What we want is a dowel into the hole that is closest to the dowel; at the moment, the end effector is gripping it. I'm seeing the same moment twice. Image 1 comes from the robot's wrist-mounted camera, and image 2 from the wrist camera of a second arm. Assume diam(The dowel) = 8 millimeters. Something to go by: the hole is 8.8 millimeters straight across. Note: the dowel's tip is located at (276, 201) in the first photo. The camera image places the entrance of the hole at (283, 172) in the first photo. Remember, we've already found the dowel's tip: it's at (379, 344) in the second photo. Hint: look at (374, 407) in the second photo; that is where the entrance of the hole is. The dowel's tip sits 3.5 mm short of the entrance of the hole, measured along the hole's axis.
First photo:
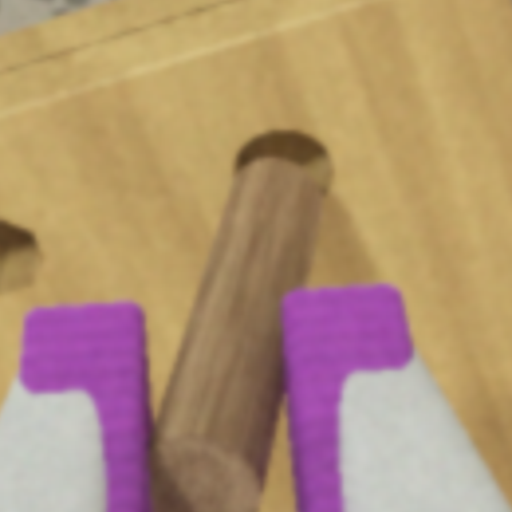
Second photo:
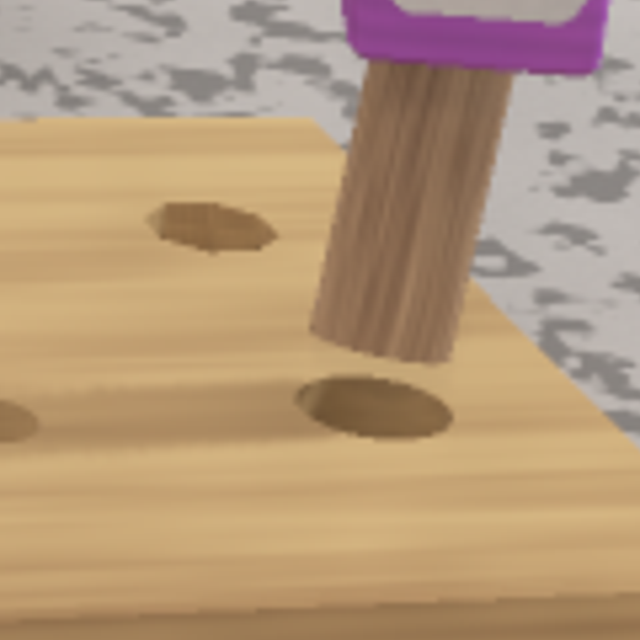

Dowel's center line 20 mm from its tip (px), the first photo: (233, 361)
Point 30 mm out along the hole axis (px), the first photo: (302, 460)
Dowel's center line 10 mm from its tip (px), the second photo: (419, 167)
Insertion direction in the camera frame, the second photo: [-0.12, 0.87, 0.47]
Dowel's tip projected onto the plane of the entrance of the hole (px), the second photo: (371, 402)
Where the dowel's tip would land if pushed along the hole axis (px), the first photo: (275, 174)

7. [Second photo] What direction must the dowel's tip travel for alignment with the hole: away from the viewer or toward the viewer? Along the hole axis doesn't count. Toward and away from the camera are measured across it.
Toward

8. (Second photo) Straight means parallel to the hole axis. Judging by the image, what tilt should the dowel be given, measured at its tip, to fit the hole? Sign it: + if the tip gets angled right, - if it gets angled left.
4°

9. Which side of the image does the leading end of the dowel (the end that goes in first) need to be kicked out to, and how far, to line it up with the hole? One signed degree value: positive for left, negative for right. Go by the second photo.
-4°

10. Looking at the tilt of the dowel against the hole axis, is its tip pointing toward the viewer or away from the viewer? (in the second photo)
Toward

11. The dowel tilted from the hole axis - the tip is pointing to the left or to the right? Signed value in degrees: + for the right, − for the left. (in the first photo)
11

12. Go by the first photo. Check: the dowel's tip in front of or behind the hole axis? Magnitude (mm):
0 mm
